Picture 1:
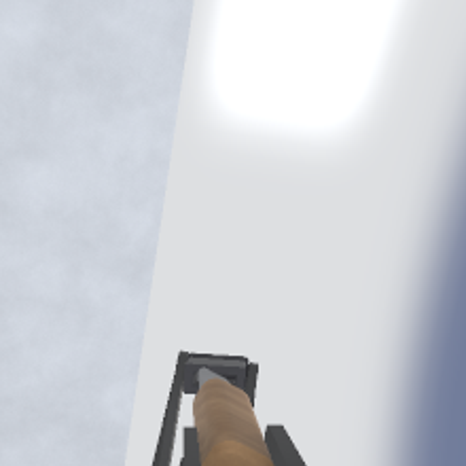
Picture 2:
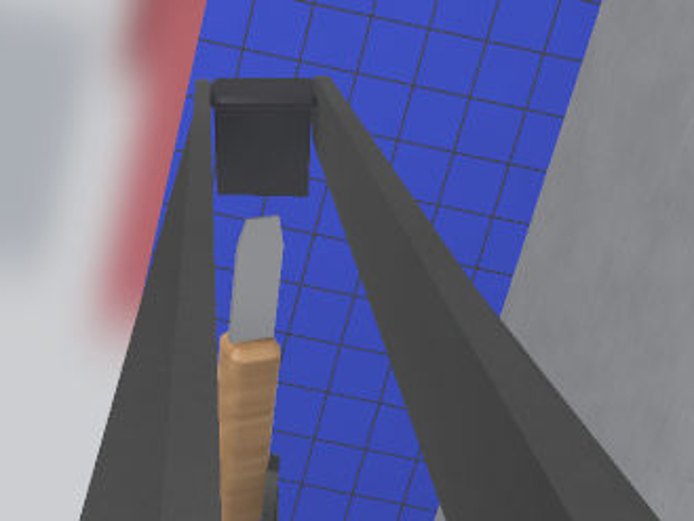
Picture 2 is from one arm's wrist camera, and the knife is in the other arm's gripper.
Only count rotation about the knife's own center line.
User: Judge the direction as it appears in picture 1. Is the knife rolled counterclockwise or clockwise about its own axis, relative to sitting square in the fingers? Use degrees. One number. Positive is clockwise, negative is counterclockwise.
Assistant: 30

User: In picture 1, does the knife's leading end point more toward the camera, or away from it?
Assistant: Away
